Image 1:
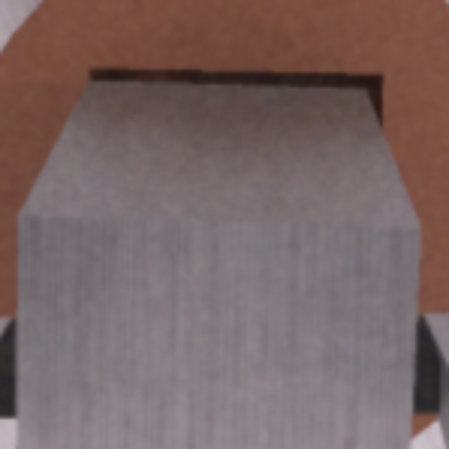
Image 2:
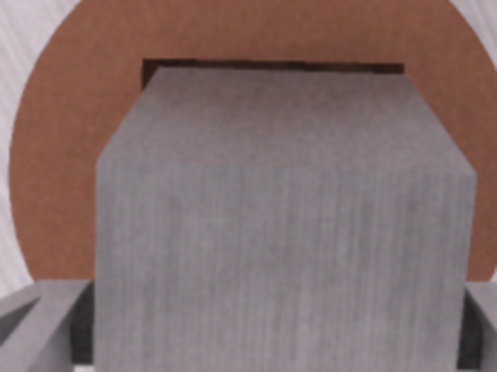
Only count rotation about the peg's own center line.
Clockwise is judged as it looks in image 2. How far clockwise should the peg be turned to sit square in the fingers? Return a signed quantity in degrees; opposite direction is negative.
-3
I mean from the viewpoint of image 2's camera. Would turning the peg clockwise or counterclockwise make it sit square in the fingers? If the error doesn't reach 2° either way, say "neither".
counterclockwise
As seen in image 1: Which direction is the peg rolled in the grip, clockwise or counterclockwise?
clockwise
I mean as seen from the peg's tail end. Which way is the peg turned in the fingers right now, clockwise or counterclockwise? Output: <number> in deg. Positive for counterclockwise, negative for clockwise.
-3
